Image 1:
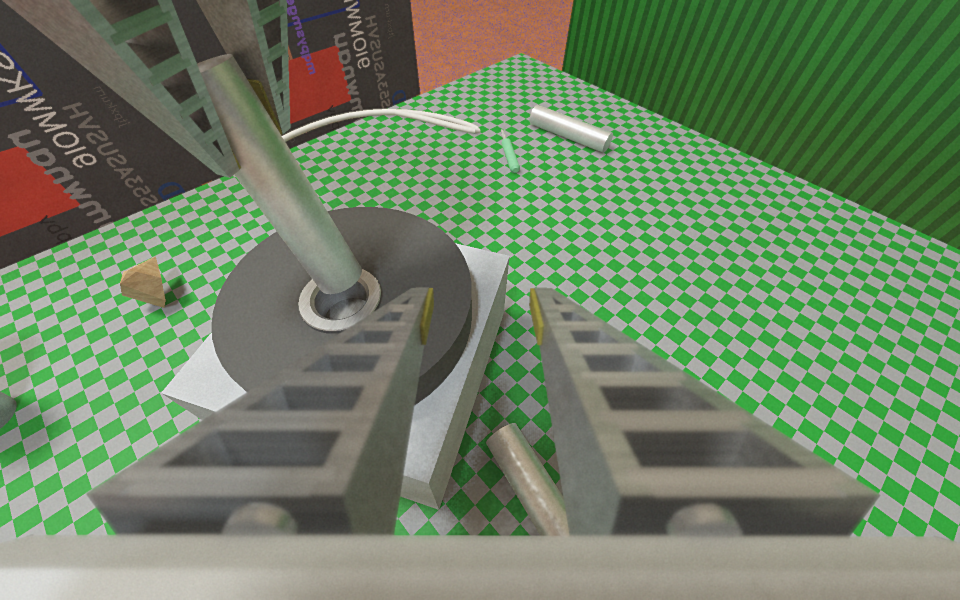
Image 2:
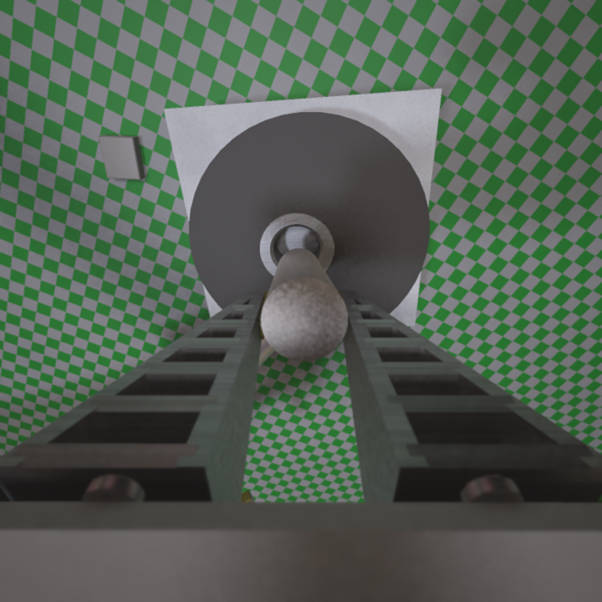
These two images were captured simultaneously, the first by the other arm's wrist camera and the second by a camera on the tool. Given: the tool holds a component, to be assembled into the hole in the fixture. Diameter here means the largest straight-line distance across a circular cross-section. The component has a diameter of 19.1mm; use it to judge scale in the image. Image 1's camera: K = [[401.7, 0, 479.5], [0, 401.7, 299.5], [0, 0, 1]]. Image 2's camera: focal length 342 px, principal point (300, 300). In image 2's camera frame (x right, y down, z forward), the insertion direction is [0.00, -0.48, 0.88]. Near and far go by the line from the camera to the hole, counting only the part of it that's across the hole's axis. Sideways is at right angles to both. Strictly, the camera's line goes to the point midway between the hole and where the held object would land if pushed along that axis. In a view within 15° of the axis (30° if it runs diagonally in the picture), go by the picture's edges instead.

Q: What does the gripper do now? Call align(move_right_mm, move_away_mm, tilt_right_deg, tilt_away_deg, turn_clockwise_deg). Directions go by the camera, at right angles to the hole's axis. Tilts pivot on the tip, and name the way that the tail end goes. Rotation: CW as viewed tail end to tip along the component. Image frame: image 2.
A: align(-1.3, -3.9, -1, 16, 0)
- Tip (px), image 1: (340, 277)
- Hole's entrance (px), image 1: (339, 296)
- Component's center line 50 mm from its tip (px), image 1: (269, 171)
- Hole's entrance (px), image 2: (296, 250)
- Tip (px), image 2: (299, 269)
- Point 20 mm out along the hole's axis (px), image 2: (296, 267)
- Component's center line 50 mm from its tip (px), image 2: (301, 291)
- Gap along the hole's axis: 13.4 mm
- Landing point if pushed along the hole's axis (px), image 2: (299, 258)
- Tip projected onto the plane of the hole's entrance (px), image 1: (348, 296)

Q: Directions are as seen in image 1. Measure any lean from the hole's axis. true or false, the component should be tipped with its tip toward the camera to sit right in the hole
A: false

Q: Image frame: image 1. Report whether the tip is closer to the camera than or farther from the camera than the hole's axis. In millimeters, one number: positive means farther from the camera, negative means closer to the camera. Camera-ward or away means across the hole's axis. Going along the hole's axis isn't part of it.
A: -2.2

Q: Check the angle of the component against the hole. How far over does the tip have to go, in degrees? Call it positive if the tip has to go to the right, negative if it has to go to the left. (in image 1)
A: -9°

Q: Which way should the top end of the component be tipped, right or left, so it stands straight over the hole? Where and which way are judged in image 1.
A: It should be tipped right.

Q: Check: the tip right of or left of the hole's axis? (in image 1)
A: Right

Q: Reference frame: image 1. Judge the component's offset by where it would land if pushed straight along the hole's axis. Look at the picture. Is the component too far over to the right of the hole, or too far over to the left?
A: right
